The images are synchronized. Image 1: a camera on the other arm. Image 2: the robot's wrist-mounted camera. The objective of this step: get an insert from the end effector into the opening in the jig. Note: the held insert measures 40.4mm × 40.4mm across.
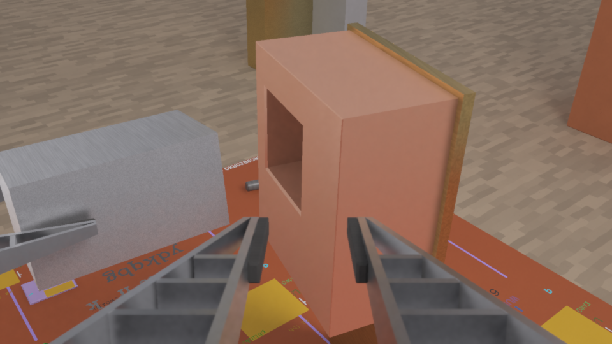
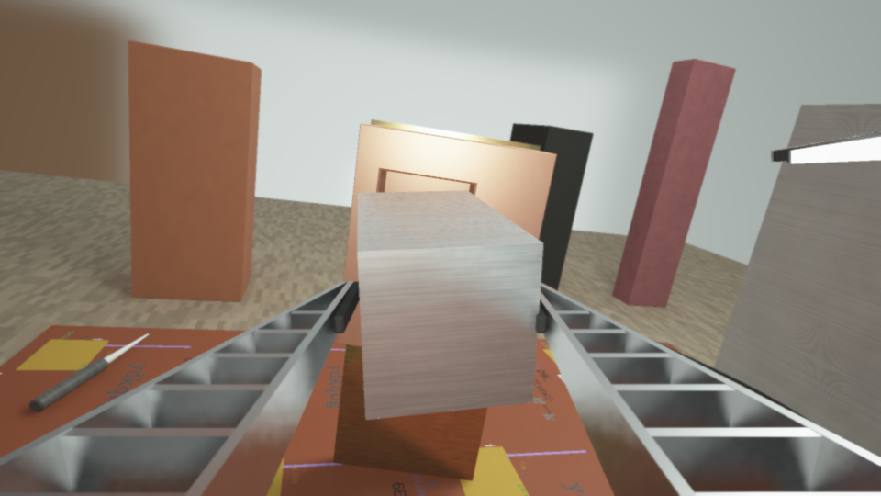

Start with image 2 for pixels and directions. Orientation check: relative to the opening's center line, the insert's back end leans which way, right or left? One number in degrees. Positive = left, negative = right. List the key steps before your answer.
Tip at (414, 244)
50 mm back along its center line: (434, 292)
If it were straight, that would be at (404, 288)
The difference has a component of 30.4 px right
At about 3.62 px/mm, that's 30.4 / 3.62 = 8.4 mm
Its back end leans asin(8.4 / 50) = 10° that way, so its tip points left
Answer: -10

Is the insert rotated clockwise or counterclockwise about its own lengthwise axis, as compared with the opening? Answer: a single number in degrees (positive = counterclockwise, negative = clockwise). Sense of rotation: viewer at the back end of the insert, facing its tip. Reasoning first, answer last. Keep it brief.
Across its tip, its midline runs from (360, 246) to (466, 242)
Matched to the opening, that would run from (360, 238) to (465, 249)
So it's rolled about 9° counterclockwise
Answer: 9

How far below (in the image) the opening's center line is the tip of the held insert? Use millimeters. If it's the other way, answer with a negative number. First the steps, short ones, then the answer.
Tip at (414, 244), opening at (421, 223)
Gap along the axis ≈ 36.1 mm
Pushed straight in, it lands at (418, 225)
Its miss has a component of 1.6 px down in the image
Scale that way ≈ 2.15 px/mm
Offset = 1.6 / 2.15 = 0.7 mm
Answer: 0.7

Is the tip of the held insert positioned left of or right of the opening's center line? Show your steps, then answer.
Tip at (414, 244), opening at (421, 223)
Gap along the axis ≈ 36.1 mm
Pushed straight in, it lands at (418, 225)
Its miss has a component of 2.7 px left
Scale that way ≈ 2.19 px/mm
Offset = 2.7 / 2.19 = 1.2 mm
Answer: left

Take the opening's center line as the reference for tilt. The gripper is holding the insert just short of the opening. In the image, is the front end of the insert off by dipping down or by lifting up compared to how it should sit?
up

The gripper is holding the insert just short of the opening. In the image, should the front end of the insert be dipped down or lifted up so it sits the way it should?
down
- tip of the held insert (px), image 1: (202, 165)
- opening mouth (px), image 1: (282, 149)
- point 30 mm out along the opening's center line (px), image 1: (217, 161)
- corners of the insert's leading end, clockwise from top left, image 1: (177, 109), (217, 132), (229, 223), (190, 192)
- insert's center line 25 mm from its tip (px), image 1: (146, 181)
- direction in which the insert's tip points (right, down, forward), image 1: [0.83, -0.28, 0.49]
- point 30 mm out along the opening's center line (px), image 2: (418, 238)
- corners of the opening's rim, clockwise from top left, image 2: (380, 170), (474, 184), (459, 274), (370, 261)
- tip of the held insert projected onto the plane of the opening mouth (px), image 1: (281, 150)
